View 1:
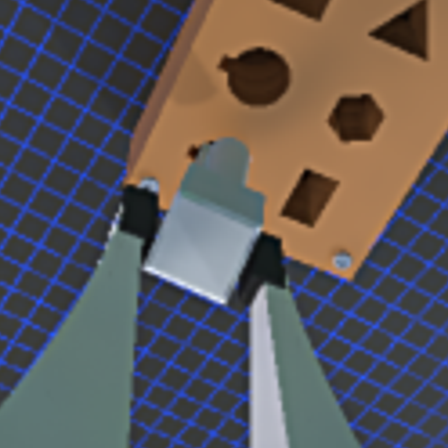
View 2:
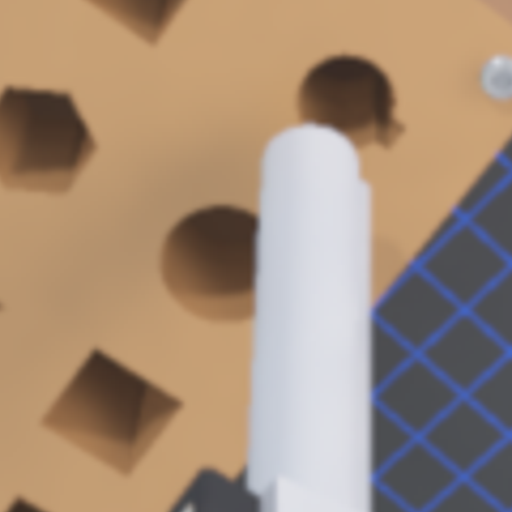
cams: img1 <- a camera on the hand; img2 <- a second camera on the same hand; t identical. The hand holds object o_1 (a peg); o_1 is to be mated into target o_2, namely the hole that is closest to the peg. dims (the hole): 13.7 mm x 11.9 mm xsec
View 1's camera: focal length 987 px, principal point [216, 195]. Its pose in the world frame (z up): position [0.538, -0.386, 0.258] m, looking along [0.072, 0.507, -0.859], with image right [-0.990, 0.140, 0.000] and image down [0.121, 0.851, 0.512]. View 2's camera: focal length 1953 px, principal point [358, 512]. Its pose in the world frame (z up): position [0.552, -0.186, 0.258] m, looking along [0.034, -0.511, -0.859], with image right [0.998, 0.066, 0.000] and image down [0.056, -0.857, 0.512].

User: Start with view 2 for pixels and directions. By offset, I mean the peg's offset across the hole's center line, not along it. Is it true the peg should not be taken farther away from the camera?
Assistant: Yes
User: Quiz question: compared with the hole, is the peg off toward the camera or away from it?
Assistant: Away from it
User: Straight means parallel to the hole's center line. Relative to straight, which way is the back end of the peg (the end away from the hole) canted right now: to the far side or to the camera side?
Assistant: Far side
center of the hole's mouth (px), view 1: [215, 161]
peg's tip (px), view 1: [228, 159]
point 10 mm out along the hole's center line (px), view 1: [215, 180]
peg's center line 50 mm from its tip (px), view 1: [214, 204]
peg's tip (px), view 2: [310, 164]
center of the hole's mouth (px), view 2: [346, 102]
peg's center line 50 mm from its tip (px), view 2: [302, 485]
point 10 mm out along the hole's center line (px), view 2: [345, 131]
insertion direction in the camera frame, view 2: [0.00, -0.51, 0.86]
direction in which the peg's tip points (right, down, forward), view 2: [0.00, -0.76, 0.65]
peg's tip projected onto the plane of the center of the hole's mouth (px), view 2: [311, 139]
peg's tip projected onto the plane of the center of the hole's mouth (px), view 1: [227, 143]
